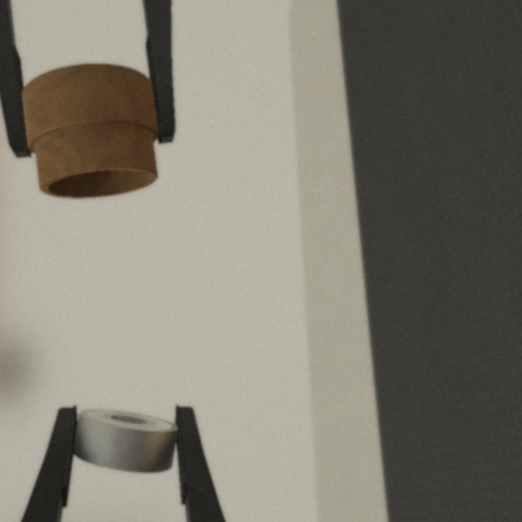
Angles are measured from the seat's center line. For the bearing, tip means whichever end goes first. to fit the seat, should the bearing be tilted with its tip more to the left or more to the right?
left

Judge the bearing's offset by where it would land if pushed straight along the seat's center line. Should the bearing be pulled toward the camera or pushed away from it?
pulled
